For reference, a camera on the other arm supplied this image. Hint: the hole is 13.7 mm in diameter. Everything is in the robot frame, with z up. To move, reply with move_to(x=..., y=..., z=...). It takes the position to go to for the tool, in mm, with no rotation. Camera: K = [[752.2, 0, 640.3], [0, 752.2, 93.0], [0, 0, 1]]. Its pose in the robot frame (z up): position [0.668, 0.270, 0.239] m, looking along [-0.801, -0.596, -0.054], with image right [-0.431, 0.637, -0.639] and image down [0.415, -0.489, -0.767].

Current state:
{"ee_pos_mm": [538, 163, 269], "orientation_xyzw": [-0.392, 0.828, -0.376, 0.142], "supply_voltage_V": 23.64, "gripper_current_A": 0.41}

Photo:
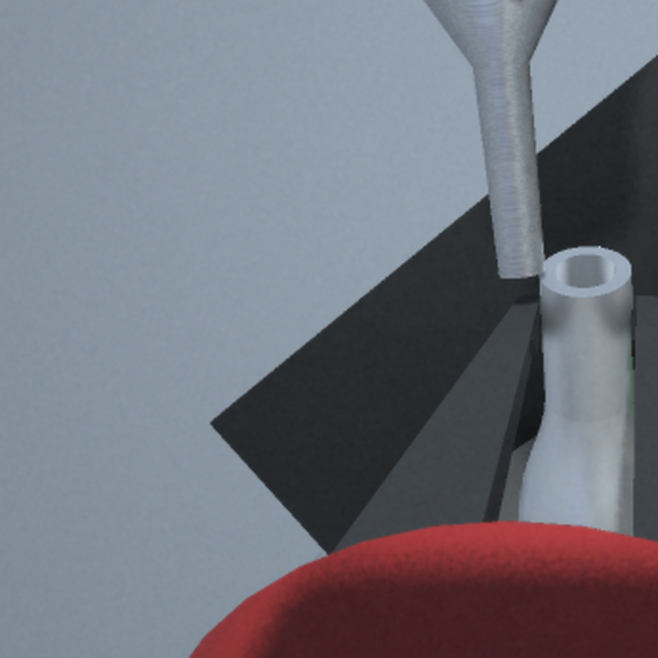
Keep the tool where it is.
move_to(x=538, y=163, z=269)
